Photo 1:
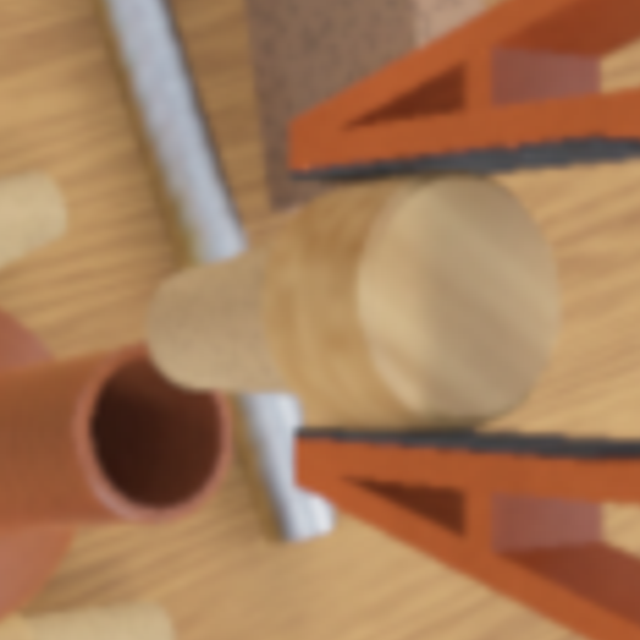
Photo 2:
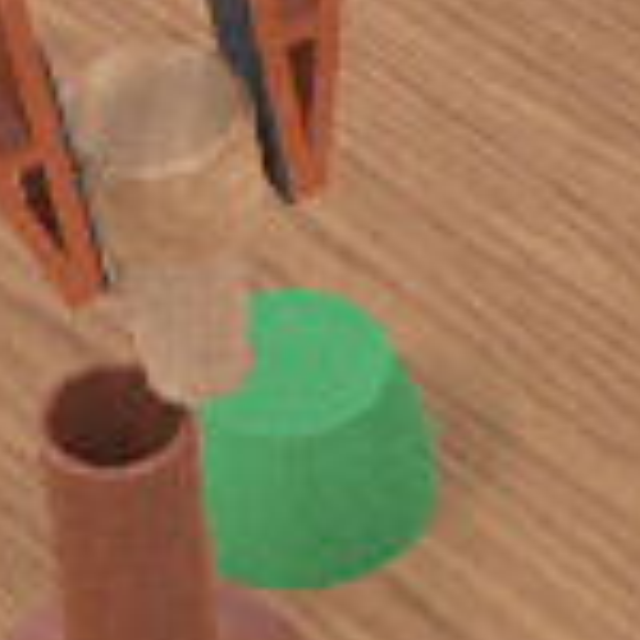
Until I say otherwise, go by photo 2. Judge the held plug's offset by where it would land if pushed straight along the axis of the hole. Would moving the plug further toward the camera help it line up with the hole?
Yes
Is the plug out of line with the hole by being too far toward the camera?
No
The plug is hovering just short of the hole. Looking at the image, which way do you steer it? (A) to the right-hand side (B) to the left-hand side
B
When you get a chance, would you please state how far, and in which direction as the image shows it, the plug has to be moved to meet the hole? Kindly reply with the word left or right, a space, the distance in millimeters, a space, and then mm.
left 11.1 mm
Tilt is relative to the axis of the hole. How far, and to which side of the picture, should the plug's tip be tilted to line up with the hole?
3.1° to the left
